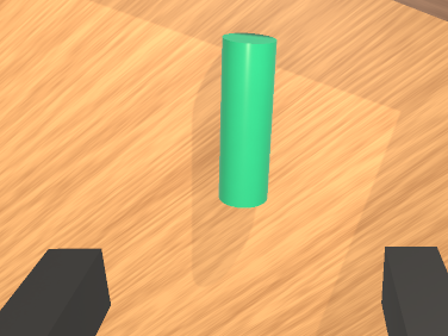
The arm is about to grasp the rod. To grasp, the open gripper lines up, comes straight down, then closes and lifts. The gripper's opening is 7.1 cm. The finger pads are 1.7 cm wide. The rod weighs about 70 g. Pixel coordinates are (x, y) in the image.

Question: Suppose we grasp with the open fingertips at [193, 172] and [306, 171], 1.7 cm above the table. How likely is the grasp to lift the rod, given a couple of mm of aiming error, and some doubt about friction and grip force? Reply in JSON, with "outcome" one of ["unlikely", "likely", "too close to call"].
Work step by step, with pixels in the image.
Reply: Way in: clear.
The fingers overlap it by 1.5 cm from their tips.
Width at the pads: 3.1 cm
Once gripped, the pads press on it about 5° from head-on.
Weight: about 70 g
Center of mass: [246, 122], 3.3 cm horizontally from the middle of where it's gripped
The pads can hold that.
Answer: {"outcome": "likely"}
